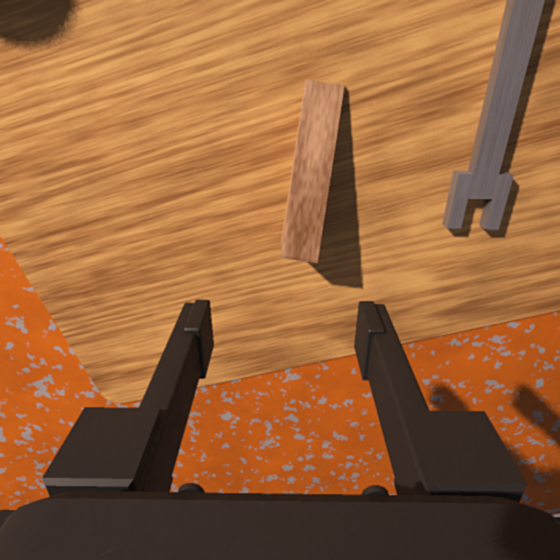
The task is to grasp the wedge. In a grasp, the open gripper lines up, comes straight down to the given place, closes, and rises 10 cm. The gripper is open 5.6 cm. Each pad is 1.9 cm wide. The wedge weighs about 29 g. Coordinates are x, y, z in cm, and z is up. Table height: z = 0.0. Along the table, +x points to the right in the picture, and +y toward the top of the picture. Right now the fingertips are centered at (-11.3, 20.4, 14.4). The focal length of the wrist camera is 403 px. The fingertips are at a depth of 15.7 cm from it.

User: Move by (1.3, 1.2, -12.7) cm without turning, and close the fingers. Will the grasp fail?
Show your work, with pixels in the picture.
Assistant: Open fingertips: (262, 200) and (347, 200)
Their height above the table: 1.7 cm
Way in: clear.
The fingers overlap it by 1.2 cm from their tips.
Width at the pads: 2.6 cm
Once gripped, the pads press on it head-on.
Weight: about 29 g
Center of mass: (307, 194), 0.3 cm horizontally from the middle of where it's gripped
The pads can hold that.
Answer: No
